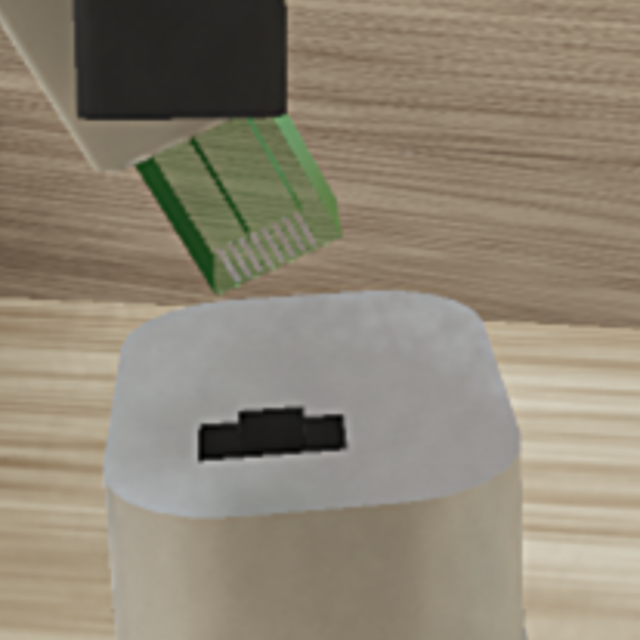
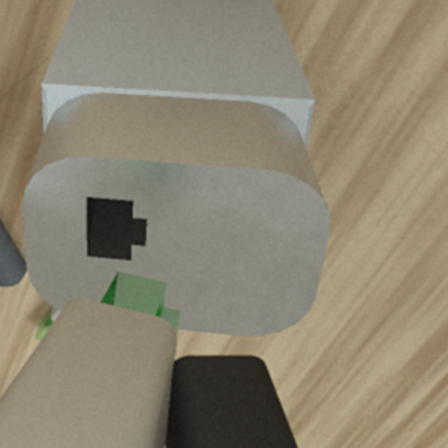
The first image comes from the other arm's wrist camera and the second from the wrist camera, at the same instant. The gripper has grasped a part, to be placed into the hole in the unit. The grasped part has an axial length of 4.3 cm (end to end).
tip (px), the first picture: (278, 249)
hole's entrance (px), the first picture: (272, 437)
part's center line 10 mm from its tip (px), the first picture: (222, 155)
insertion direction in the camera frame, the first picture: [0.00, 0.96, 0.26]
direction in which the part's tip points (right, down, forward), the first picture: [0.39, 0.81, 0.45]
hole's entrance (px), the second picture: (109, 229)
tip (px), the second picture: (137, 318)
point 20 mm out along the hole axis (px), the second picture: (94, 342)
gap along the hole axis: 14.8 mm
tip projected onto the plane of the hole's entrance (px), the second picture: (142, 238)
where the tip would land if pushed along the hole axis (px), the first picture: (286, 410)
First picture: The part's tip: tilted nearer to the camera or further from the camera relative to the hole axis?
further
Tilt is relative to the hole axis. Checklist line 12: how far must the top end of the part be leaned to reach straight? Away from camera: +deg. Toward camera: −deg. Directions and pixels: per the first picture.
9°
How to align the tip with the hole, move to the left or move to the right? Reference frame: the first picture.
left
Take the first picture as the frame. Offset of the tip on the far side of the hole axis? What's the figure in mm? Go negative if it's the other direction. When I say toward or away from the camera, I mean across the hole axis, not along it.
5.1
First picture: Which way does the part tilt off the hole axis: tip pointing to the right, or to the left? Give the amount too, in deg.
right, 25°
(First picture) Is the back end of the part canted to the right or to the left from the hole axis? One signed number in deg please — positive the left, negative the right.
25
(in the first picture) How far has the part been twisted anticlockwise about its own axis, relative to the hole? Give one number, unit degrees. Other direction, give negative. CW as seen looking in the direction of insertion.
-2
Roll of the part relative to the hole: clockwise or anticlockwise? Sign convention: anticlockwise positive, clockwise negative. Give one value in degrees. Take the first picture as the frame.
-2
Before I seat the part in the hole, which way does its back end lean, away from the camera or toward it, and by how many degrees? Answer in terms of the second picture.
Toward the camera, by 25 degrees.
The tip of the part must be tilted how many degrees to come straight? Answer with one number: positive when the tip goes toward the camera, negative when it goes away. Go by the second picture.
+25°
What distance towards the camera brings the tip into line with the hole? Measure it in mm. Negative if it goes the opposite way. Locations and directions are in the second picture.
1.0
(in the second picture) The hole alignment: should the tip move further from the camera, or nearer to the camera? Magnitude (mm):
nearer, 1.0 mm
